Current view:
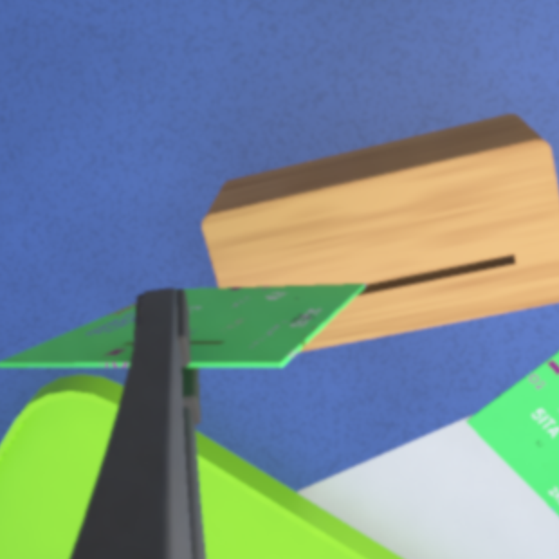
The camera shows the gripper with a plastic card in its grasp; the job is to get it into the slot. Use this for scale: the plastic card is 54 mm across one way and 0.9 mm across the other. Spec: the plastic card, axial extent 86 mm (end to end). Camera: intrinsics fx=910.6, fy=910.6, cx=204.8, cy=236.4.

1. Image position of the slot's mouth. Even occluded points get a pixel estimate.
(409, 280)
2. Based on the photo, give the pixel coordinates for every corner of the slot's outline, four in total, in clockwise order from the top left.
(307, 296), (514, 254), (516, 264), (310, 305)
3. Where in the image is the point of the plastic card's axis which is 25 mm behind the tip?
(235, 304)
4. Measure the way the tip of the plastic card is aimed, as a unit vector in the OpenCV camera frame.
[0.33, -0.10, 0.94]
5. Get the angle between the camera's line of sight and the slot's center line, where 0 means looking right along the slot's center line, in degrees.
20°
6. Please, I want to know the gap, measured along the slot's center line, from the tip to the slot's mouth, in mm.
15 mm
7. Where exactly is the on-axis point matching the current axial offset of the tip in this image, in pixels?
(412, 299)
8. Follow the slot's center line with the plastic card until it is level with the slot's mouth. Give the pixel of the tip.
(268, 269)
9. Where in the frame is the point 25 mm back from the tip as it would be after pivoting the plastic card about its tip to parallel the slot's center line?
(253, 323)
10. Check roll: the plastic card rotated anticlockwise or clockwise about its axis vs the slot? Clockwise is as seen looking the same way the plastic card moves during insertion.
Clockwise
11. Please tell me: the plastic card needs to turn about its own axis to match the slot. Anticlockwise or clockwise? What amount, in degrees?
Anticlockwise, 8°
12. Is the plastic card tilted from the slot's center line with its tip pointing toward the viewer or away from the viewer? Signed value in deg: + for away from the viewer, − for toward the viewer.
10
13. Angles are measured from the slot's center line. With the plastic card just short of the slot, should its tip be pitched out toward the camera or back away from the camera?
Out toward the camera
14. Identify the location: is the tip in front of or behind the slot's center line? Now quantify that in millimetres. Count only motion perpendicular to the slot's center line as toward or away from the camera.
In front, 1 mm
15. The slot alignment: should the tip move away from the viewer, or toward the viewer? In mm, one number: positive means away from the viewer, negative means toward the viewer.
1
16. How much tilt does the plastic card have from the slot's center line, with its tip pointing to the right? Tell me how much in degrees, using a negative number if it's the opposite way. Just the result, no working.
10
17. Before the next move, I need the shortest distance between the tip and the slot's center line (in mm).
39 mm
